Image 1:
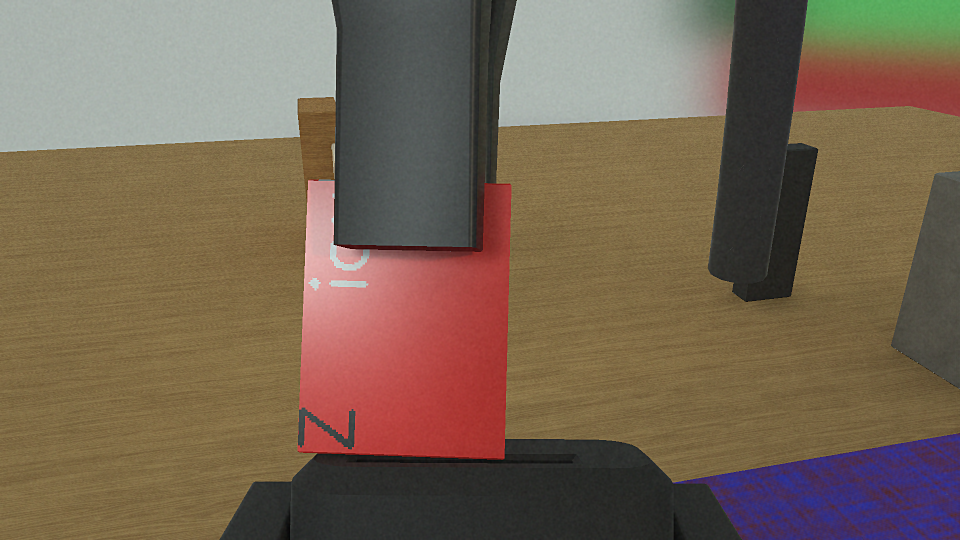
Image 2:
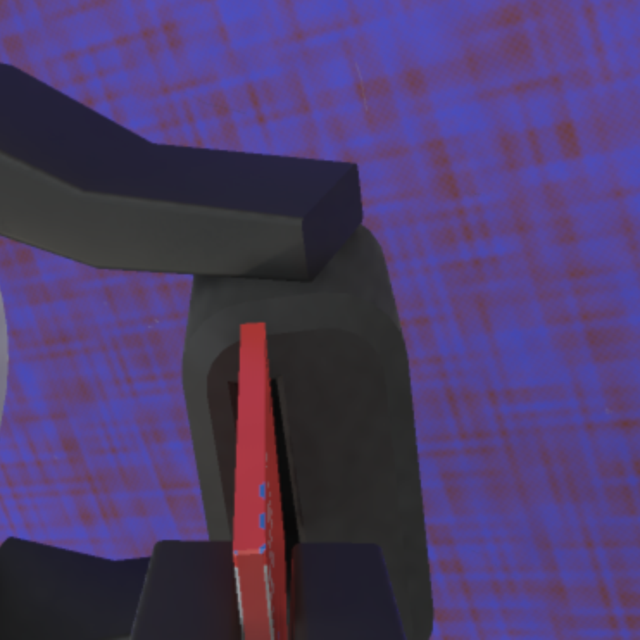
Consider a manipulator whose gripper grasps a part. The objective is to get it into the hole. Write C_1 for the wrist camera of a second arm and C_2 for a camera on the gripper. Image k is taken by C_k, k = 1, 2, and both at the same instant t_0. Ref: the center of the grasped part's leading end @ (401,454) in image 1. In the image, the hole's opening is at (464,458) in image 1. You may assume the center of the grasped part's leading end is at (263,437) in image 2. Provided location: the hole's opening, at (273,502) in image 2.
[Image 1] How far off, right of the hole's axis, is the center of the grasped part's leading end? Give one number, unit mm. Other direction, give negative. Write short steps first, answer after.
Leading end at (401,454), hole at (464,458)
Gap along the axis ≈ 0.4 mm
Pushed straight in, it lands at (401,457)
Its miss has a component of 63.3 px left
Scale that way ≈ 8.57 px/mm
Offset = 63.3 / 8.57 = 7.4 mm
Answer: -7.4
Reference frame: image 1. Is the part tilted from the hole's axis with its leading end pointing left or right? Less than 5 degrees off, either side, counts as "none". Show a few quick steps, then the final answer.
Leading end at (401,454)
20 mm back along its center line: (407,283)
If it were straight, that would be at (404,283)
The difference has a component of 3.1 px right
At about 8.5 px/mm, that's 3.1 / 8.5 = 0.4 mm
Its back end leans asin(0.4 / 20) = 1° that way, so its leading end points left
Answer: none
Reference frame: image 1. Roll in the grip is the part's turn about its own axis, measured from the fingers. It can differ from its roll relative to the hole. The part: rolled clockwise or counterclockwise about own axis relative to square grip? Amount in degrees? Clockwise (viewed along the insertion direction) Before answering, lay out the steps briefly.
Across its leading end, its midline runs from (299,451) to (504,458)
Square in the fingers, that would run from (303,448) to (503,460)
So it's rolled about 6° counterclockwise
Answer: 6 degrees counterclockwise
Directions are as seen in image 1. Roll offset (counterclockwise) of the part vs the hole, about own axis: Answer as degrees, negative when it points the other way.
-3
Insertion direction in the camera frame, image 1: [-0.01, 1.00, -0.05]
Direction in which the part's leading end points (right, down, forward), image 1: [-0.03, 1.00, -0.05]
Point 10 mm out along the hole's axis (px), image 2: (274,569)
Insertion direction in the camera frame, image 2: [-0.01, -0.33, 0.94]
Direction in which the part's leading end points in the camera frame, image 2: [-0.02, -0.35, 0.94]
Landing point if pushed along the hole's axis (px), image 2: (263,435)
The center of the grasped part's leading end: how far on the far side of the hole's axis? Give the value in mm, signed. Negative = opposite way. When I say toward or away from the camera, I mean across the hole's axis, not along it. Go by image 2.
-7.3
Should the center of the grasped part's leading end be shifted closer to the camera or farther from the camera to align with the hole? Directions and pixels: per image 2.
Farther
